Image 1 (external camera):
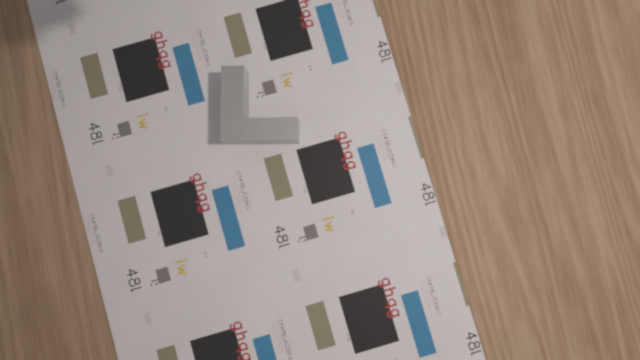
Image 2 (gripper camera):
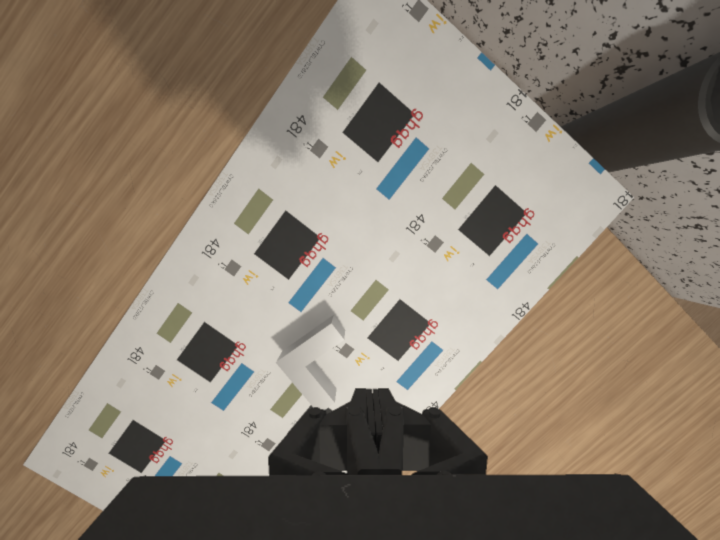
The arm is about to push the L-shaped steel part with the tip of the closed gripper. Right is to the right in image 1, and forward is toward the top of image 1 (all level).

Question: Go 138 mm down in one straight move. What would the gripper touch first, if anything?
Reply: Nothing
